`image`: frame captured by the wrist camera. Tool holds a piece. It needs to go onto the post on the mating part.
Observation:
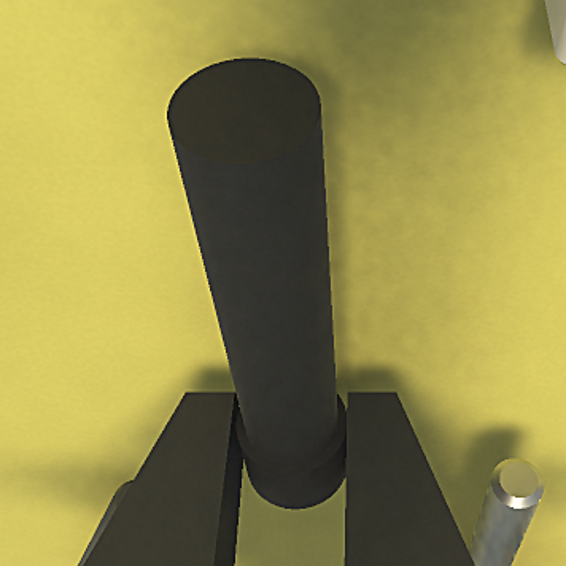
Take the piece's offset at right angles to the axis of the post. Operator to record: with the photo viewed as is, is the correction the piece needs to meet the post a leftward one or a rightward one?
Rightward

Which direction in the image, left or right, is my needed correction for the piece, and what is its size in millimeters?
Right, 34.6 mm
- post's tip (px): (518, 479)
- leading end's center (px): (297, 461)
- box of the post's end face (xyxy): [499, 462, 537, 497]
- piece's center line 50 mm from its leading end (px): (268, 269)
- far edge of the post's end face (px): (519, 462)
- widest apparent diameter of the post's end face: 39 px
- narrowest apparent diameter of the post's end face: 34 px
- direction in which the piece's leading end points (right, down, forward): [0.00, 0.57, 0.82]
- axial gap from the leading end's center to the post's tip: 0.2 mm
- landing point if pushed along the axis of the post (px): (298, 461)
